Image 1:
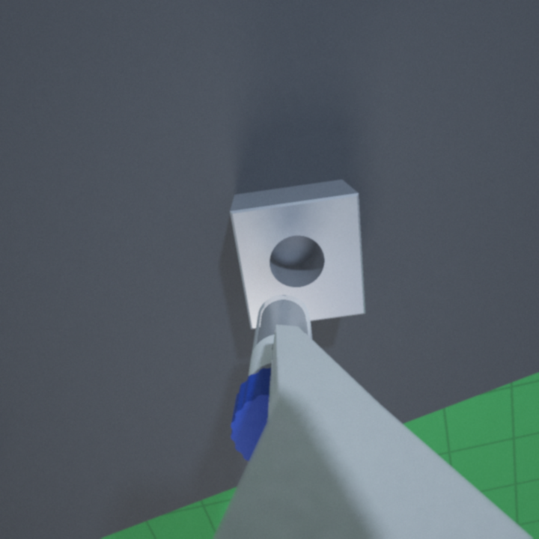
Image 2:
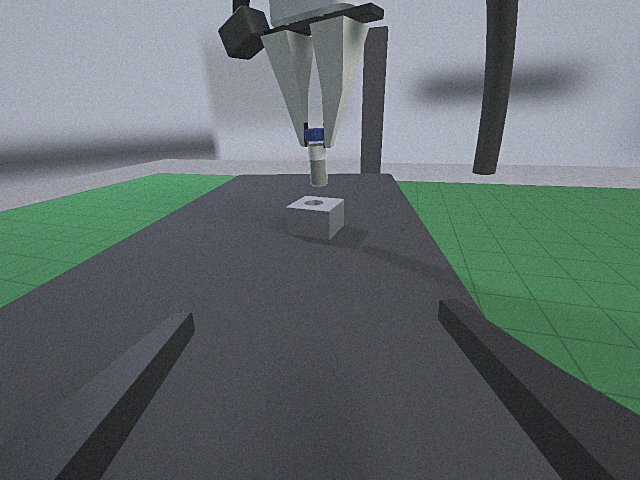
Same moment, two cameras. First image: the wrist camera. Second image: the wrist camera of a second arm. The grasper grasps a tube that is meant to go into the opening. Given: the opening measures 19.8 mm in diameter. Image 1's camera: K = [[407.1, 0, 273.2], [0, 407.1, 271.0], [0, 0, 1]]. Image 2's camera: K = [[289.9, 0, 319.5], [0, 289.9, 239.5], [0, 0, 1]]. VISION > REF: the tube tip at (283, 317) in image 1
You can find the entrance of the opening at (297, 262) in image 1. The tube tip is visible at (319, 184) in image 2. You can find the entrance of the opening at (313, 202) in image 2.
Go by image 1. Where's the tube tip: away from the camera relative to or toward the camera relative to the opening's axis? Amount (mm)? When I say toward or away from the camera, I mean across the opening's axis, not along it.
9.3 mm away
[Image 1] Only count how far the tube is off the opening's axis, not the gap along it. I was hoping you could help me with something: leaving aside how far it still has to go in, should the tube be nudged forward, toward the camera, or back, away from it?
forward
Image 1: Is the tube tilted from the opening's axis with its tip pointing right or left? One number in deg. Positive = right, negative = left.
4
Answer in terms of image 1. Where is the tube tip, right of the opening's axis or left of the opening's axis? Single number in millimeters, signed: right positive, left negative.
-7.7
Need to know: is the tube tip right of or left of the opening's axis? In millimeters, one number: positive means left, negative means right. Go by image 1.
7.7
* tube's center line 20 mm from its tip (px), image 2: (317, 163)
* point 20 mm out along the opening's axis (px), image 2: (313, 183)
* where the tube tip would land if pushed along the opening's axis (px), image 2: (319, 205)
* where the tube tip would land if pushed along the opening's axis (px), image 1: (280, 289)
